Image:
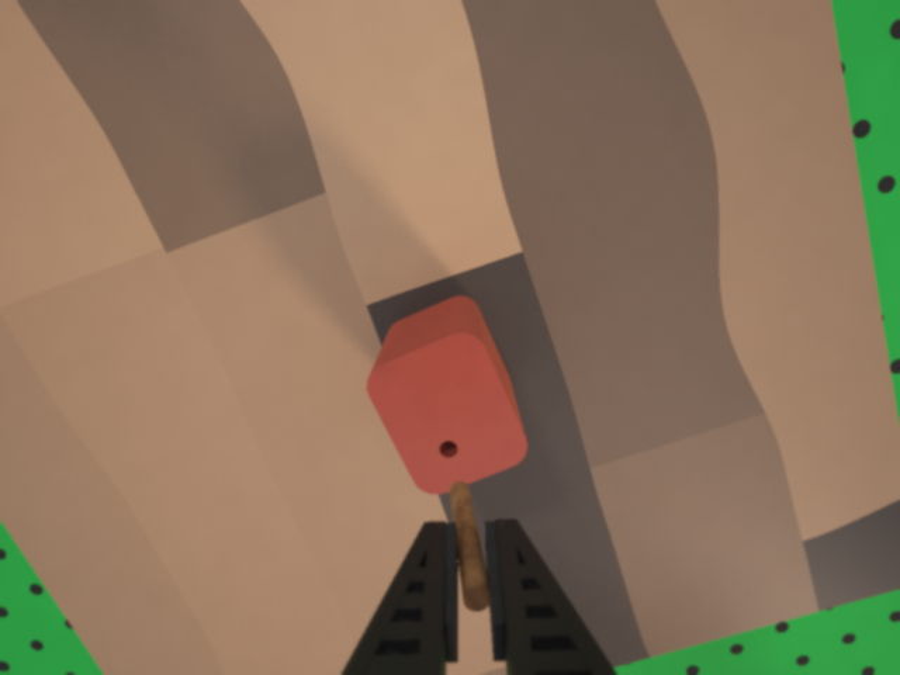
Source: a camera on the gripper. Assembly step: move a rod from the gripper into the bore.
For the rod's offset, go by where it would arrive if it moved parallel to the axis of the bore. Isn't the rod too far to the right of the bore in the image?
Yes
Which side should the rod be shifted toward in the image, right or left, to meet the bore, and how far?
Left, 2.7 mm
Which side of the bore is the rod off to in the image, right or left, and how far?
Right, 2.7 mm
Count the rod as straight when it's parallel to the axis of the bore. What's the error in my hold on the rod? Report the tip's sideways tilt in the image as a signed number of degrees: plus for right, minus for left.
-3.8°
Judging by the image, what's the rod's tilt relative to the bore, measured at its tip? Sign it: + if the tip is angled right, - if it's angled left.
-3.8°
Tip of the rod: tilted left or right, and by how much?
Left by 3.8°
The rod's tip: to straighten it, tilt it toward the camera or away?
Toward, by 5.6°.
